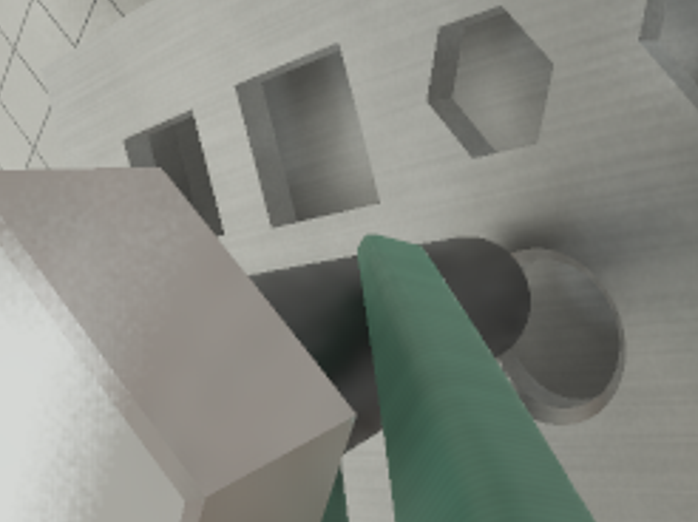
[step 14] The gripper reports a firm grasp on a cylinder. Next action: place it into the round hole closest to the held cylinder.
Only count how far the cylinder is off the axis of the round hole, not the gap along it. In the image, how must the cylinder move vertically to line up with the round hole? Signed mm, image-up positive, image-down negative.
-8 mm

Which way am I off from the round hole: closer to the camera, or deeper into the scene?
Deeper into the scene.

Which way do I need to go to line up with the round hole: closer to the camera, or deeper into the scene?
Closer to the camera.

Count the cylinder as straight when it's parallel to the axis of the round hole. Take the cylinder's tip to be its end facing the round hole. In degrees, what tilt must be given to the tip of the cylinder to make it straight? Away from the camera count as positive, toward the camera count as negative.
-21°

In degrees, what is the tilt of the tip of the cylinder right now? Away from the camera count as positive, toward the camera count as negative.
+21°
